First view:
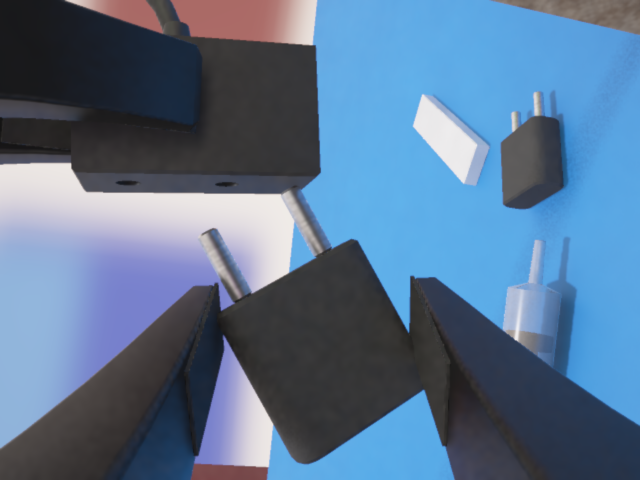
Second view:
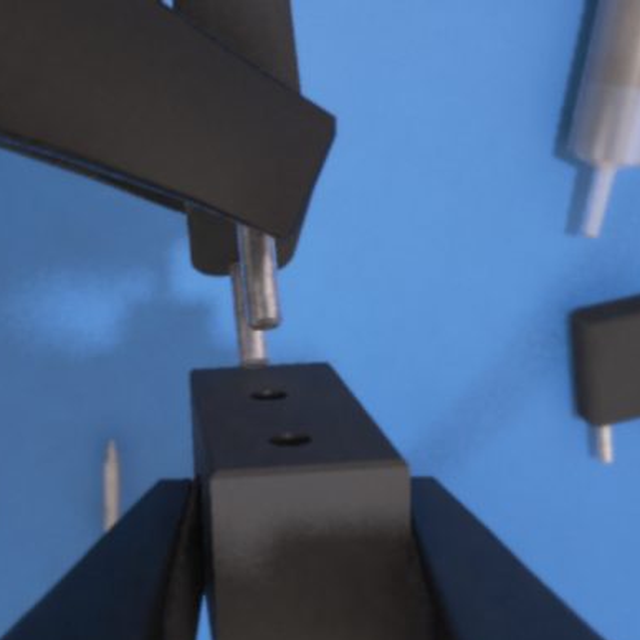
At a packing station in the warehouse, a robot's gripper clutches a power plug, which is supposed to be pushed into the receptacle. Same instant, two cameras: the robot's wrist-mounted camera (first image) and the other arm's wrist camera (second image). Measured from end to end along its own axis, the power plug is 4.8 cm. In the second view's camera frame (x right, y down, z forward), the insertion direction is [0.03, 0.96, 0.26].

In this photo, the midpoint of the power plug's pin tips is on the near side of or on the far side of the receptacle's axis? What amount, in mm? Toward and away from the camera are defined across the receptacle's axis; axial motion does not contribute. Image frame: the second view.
far side, 13.5 mm
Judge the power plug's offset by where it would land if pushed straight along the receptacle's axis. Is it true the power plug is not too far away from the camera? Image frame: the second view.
No
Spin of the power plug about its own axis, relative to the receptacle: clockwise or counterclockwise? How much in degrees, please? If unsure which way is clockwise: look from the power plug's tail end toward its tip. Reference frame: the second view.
0°
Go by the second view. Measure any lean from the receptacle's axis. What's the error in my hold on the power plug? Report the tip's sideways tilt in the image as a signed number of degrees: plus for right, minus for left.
4°
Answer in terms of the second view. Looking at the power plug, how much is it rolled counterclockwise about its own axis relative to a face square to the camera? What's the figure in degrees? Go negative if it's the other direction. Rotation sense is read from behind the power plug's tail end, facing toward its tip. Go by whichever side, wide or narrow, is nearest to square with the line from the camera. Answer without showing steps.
6
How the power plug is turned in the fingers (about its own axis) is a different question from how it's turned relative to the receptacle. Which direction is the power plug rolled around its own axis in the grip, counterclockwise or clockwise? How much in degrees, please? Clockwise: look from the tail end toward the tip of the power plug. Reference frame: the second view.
clockwise, 16°
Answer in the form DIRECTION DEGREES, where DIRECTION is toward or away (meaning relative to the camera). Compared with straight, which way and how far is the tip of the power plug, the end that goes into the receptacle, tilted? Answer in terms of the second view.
toward 27
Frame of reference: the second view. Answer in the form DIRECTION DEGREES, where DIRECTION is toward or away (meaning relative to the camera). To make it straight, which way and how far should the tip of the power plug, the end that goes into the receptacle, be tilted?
away 27
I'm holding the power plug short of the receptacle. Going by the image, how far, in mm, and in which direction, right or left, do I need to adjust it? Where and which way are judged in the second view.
2.1 mm, right
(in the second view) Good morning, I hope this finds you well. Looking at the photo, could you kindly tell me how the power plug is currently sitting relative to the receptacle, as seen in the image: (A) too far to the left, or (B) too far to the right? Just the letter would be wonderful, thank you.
A
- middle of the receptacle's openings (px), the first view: (178, 183)
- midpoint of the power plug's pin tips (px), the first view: (248, 210)
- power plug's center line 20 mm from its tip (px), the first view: (296, 296)
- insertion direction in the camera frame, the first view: [-0.04, -0.99, 0.11]
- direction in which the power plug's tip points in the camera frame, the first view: [-0.48, -0.87, 0.00]
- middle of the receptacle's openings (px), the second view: (278, 416)
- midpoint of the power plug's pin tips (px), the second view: (259, 347)
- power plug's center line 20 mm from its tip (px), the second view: (244, 202)
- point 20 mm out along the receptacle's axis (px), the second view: (274, 245)
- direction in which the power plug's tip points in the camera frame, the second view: [0.10, 0.97, -0.21]
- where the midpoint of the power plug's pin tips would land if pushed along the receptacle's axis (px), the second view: (260, 387)
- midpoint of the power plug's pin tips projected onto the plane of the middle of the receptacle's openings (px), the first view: (247, 184)
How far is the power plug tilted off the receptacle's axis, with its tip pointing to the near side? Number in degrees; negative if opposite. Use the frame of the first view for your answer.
1
